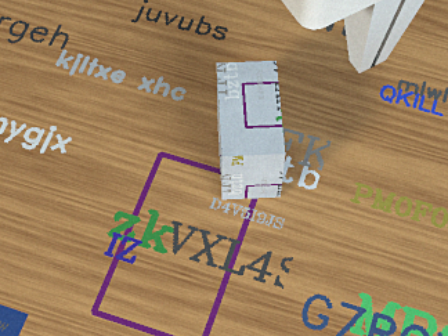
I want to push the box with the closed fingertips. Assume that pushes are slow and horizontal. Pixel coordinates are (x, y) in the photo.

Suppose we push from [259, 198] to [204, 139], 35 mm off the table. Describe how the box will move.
It slides, and turns clockwise by about 40° (seen from above).
